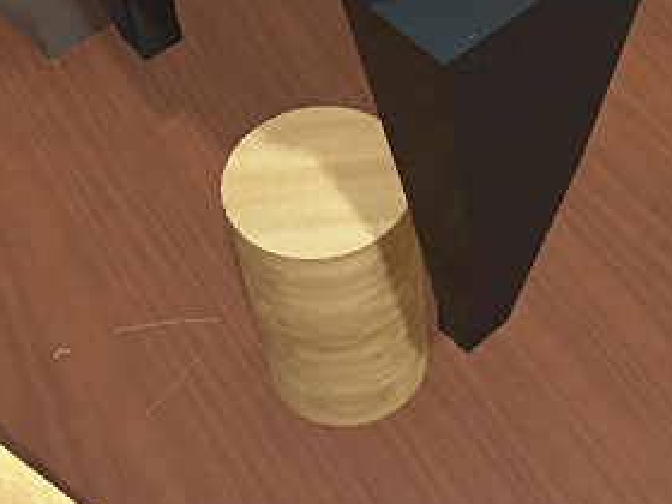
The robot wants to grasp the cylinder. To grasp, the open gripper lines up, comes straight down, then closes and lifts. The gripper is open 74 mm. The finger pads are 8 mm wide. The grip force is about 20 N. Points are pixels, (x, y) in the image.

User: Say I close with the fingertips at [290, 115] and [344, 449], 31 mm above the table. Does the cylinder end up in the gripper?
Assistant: Yes.
